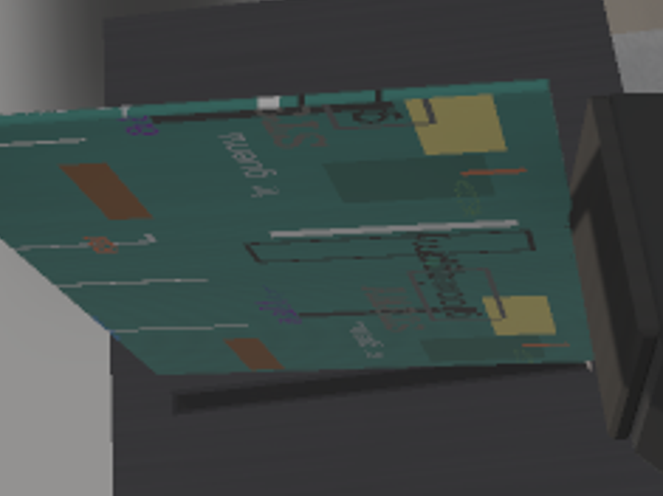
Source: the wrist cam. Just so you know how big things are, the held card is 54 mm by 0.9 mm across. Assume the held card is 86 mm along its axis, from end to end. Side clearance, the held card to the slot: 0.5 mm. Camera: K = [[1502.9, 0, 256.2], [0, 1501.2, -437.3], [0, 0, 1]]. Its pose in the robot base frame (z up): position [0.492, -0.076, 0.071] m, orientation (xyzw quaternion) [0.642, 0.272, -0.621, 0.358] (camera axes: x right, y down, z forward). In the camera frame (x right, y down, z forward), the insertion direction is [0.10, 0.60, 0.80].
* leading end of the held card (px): [373, 364]
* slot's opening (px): [379, 380]
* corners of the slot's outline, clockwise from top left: [179, 394], [580, 350], [583, 366], [179, 410]
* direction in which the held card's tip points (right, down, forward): [0.22, 0.63, 0.74]
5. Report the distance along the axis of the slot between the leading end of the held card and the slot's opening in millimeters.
Unclear when looking along the axis: roughly 2 to 26 mm. A side view would help.
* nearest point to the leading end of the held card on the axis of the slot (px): [374, 350]
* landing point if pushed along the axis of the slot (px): [379, 393]
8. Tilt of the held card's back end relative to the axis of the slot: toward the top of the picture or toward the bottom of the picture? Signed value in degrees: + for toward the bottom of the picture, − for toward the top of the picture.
-4
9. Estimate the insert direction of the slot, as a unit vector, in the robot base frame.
[0.00, -1.00, 0.00]
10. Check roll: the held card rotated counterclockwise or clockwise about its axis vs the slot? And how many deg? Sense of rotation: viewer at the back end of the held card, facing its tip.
clockwise, 5°
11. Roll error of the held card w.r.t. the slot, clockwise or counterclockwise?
clockwise
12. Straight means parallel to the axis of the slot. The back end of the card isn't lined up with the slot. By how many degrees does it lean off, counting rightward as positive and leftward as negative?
-7°
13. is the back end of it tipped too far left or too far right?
left
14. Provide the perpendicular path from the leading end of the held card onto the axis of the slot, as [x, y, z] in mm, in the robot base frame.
[-1.5, 0.0, -0.2]
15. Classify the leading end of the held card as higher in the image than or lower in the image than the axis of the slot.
lower
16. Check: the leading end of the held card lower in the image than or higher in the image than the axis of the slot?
lower
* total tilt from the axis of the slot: 8°
